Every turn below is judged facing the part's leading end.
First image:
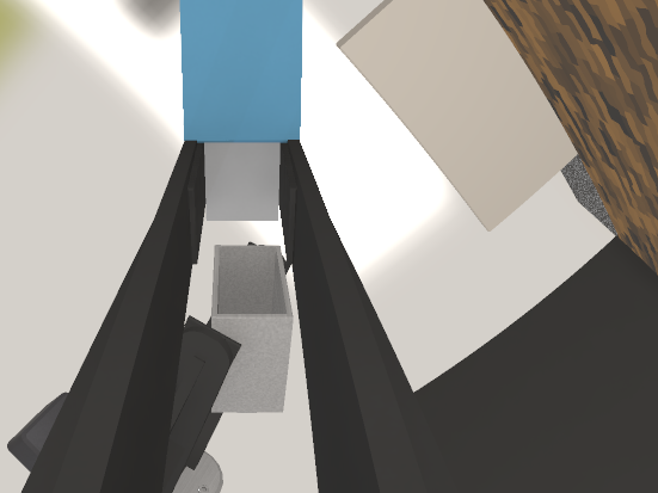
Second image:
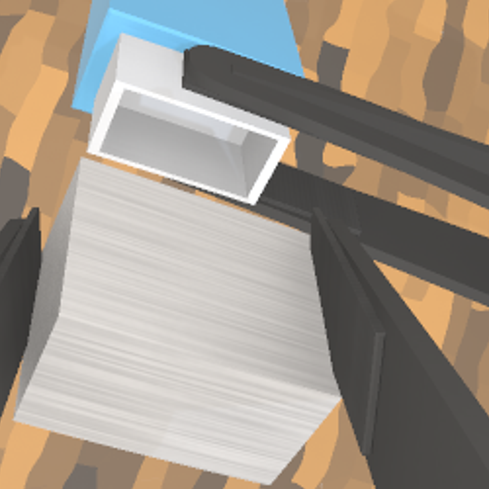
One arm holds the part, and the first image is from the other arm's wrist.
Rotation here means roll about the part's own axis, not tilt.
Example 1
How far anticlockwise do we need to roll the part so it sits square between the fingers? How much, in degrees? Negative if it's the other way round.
-23
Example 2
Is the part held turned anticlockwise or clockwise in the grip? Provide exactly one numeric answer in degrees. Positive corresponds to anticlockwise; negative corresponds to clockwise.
23
